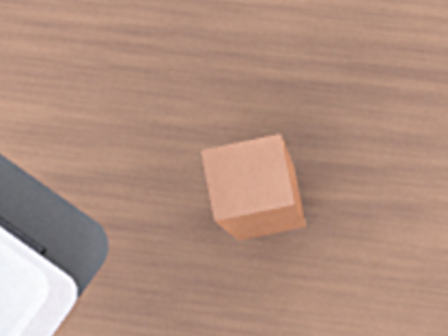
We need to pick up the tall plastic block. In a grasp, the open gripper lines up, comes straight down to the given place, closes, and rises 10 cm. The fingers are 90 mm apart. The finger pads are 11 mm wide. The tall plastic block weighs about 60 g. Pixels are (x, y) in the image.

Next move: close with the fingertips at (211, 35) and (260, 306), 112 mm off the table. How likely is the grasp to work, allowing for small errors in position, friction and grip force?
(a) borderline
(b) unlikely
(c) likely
b
